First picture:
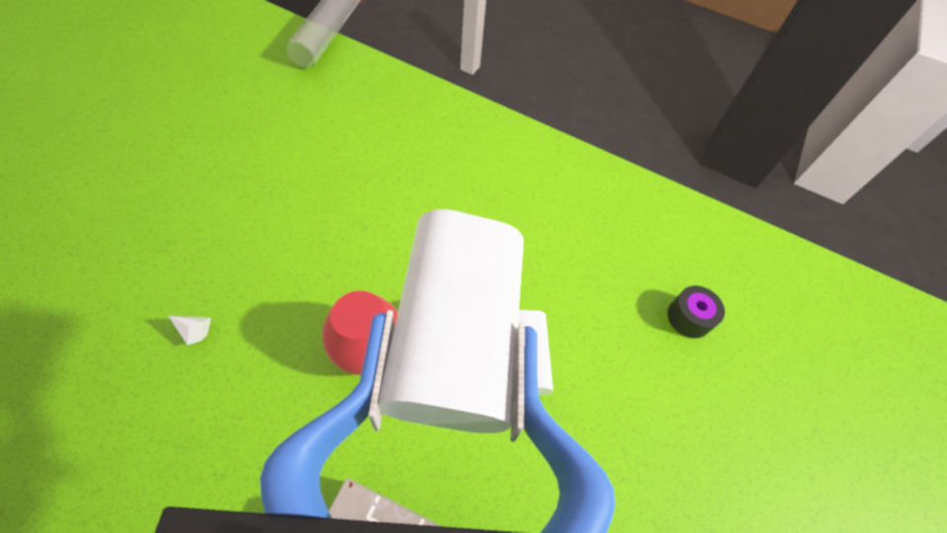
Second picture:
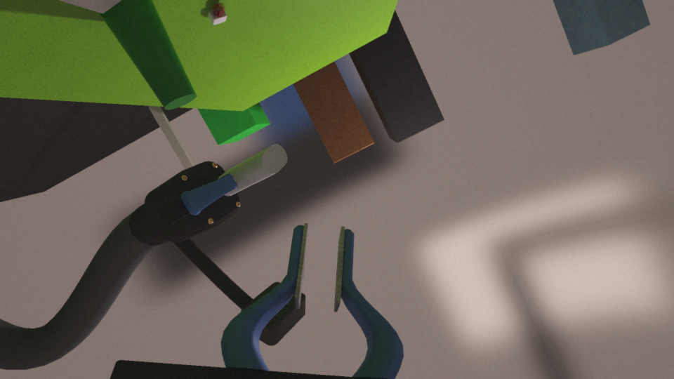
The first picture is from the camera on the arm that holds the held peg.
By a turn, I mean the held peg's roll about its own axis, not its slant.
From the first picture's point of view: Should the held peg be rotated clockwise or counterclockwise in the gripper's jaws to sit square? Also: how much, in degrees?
9.9° counterclockwise

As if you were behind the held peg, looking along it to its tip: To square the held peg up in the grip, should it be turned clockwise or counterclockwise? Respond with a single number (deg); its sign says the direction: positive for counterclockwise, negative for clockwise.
9.9
